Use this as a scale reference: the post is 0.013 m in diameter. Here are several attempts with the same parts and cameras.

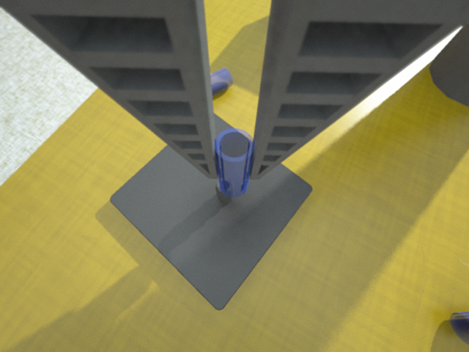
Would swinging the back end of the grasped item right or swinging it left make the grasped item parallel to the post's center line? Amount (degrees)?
0 deg

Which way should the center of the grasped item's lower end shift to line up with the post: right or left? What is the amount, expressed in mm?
left, 5.7 mm

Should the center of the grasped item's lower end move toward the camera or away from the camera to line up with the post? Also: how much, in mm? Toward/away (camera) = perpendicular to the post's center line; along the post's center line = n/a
away, 1.9 mm

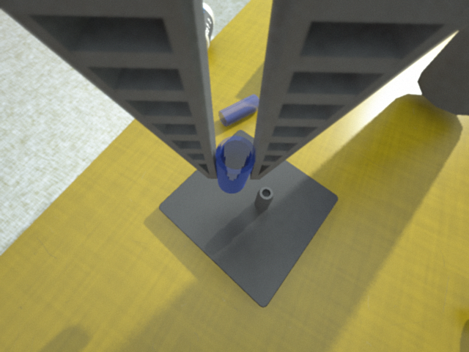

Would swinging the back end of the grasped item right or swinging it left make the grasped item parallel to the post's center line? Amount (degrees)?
left, 5 deg

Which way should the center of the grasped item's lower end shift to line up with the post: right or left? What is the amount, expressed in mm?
right, 25.1 mm

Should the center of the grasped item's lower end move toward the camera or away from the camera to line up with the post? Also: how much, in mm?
away, 8.1 mm

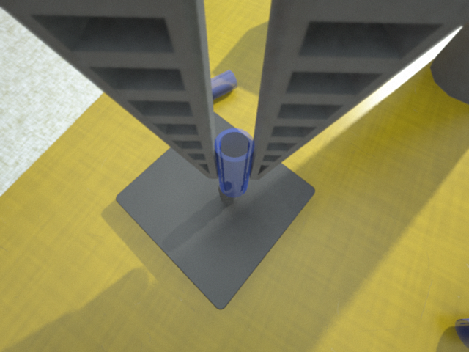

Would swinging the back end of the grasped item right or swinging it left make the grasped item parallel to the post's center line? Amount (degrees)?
left, 2 deg

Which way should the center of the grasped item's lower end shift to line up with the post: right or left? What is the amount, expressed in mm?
left, 4.2 mm

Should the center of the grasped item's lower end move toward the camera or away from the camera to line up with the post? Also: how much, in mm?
away, 2.2 mm

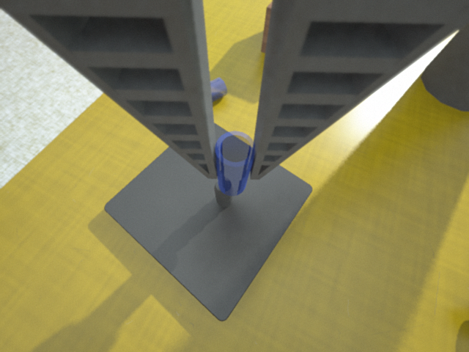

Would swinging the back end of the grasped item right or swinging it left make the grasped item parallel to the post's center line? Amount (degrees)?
left, 2 deg

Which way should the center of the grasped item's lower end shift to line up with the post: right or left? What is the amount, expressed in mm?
left, 5.5 mm

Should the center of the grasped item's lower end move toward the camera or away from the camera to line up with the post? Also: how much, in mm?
away, 0.3 mm

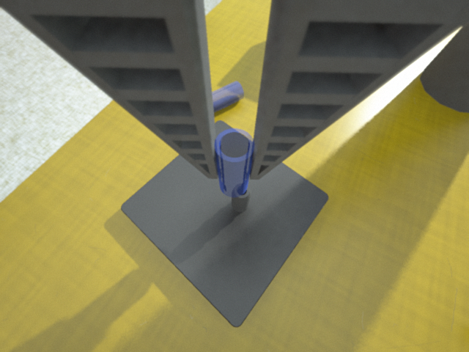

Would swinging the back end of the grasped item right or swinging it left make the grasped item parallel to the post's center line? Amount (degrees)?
0 deg

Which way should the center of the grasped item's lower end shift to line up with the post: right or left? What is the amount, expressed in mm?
right, 5.4 mm

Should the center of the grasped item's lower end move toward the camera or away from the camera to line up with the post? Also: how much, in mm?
toward, 1.9 mm

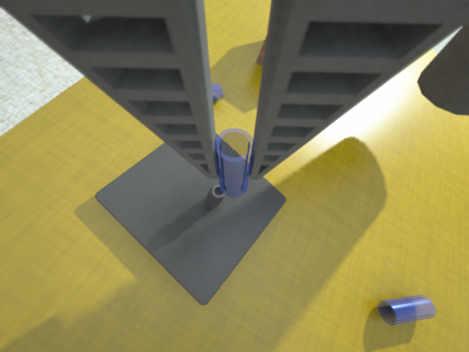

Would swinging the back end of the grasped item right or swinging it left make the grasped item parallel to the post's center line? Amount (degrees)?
right, 13 deg

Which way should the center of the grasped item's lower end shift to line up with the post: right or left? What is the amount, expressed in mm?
left, 4.9 mm

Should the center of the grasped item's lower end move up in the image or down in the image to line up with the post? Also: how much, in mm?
up, 3.0 mm

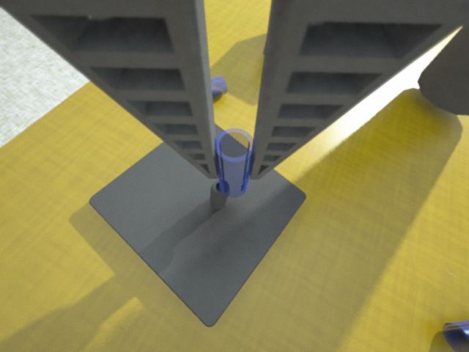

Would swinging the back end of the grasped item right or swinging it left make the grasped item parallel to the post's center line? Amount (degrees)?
right, 6 deg

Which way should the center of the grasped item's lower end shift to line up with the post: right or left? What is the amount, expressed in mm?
left, 7.4 mm

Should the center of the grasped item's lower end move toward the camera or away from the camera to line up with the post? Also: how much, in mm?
toward, 2.8 mm

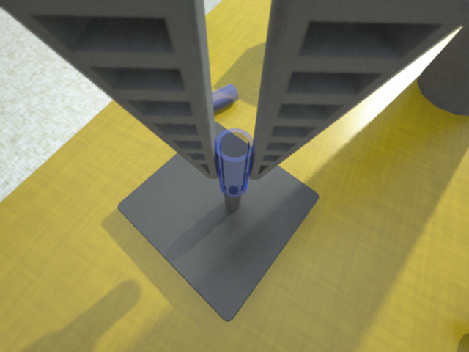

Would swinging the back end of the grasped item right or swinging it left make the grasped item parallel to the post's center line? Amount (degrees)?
0 deg

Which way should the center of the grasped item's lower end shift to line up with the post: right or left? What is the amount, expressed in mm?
0.0 mm

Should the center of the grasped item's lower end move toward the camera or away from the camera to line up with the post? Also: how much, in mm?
0.0 mm
